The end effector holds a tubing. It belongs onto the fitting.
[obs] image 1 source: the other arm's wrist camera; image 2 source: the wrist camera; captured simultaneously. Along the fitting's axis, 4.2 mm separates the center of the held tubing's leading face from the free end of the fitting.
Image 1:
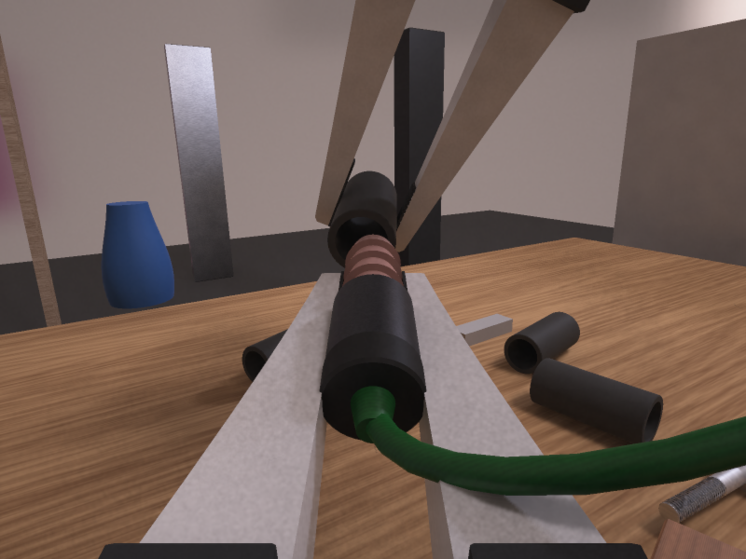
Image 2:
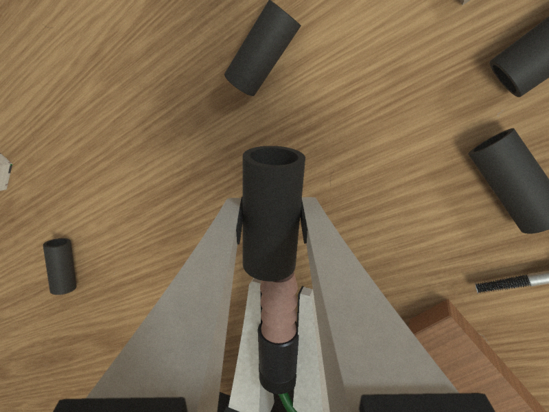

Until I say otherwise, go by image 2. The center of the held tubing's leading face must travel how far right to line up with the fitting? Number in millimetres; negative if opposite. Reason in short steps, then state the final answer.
Leading end at (269, 264), fitting at (278, 272)
Gap along the axis ≈ 4.2 mm
Pushed straight on, it lands at (269, 273)
Its miss has a component of 9.5 px left
Scale that way ≈ 2.63 px/mm
Offset = 9.5 / 2.63 = 3.6 mm
So: 3.6
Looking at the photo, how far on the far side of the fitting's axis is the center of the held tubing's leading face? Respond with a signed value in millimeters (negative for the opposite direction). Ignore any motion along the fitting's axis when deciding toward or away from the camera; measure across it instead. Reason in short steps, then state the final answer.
Image 2: leading end at (269, 264), fitting at (278, 272)
Image 1: leading end at (361, 242), fitting at (373, 253)
Let g be the gap along the axis, d the offset away from image 2's camera, and s the offset to the right in image 2
s ≈ -3.6 mm
In image 2 it looks 3.0 mm out along the axis: 0.78 g + 0.63 d + 0.01 s = 3.0
In image 1 it looks 3.3 mm out along the axis: 0.41 g - 0.85 d - 0.34 s = 3.3
Solving: g = 4.2 mm, d = -0.4 mm
So: -0.4
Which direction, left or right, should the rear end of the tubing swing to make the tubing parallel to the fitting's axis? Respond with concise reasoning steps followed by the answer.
Leading end at (269, 264)
30 mm back along its center line: (272, 192)
If it were straight, that would be at (268, 191)
The difference has a component of 4.3 px right
At about 3.01 px/mm, that's 4.3 / 3.01 = 1.4 mm
Its rear end leans asin(1.4 / 30) = 3° that way, so its leading end points left
So: Left
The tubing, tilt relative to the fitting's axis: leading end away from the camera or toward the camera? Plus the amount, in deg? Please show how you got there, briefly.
If it were straight, the tubing would be seen about 53° from end-on
It's seen about 52° from end-on
Its rear end leans 53 - 52 = 1° toward the camera, so its leading end points away from the camera
So: Away, 1 degree
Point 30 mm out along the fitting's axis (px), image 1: (373, 217)
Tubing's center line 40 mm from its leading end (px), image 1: (369, 200)
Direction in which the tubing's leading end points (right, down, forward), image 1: [-0.05, 0.45, -0.89]
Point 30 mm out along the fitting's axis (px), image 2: (279, 202)
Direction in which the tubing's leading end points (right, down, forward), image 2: [-0.04, 0.88, 0.48]
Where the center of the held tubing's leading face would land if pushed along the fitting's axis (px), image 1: (361, 248)
